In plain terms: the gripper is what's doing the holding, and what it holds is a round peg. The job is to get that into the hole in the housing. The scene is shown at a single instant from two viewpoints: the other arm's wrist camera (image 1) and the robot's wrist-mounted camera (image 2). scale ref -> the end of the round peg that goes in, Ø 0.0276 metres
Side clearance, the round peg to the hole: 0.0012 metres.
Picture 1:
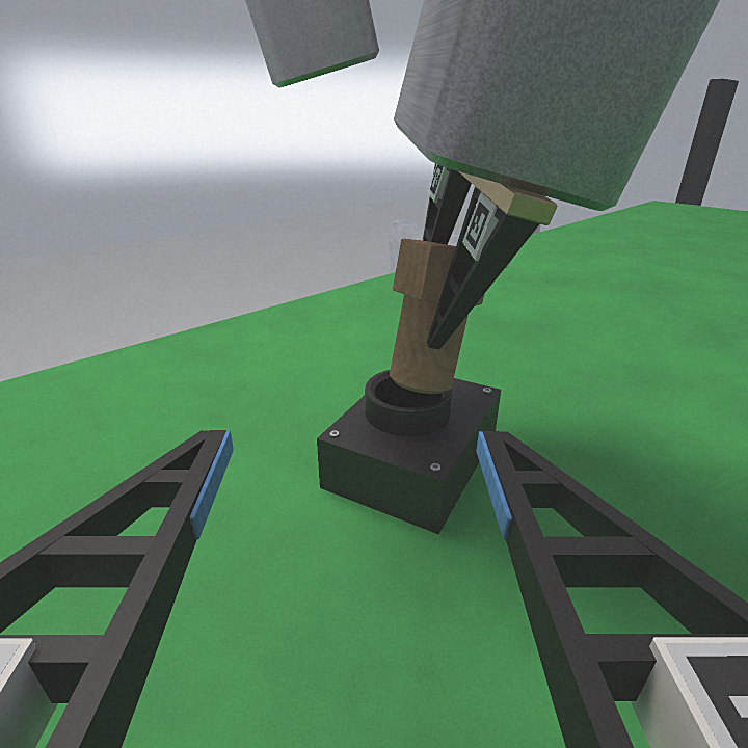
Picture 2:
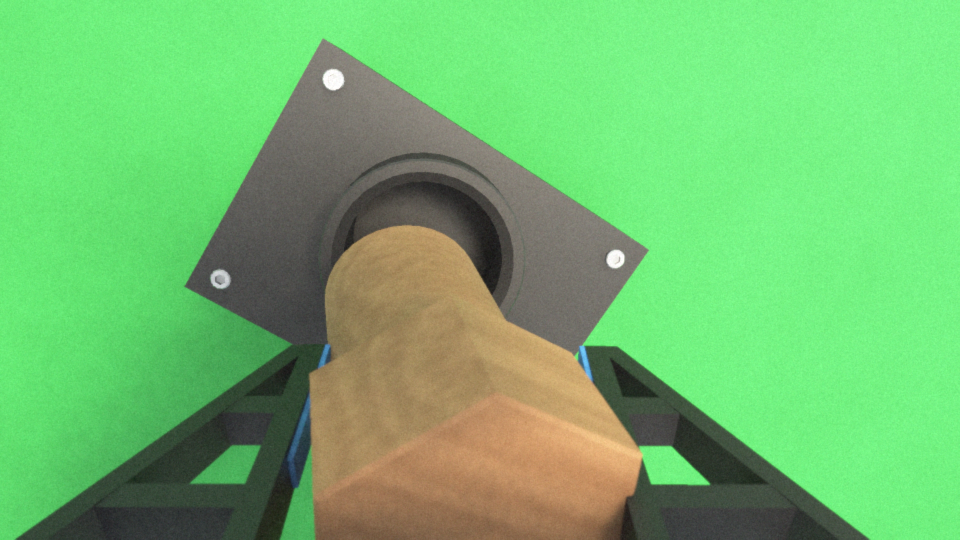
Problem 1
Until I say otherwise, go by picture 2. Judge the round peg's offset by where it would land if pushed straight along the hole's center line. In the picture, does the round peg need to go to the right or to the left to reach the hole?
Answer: It needs to go to the right.
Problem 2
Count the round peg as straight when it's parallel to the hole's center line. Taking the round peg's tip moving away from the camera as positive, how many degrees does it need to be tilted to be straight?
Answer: 9°
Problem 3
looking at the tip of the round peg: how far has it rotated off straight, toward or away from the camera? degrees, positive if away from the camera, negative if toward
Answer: -9°
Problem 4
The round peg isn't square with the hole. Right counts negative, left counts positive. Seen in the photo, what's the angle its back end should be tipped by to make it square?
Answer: 10°
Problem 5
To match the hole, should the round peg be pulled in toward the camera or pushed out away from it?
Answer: Pulled in
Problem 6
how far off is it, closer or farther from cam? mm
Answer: farther, 4.7 mm
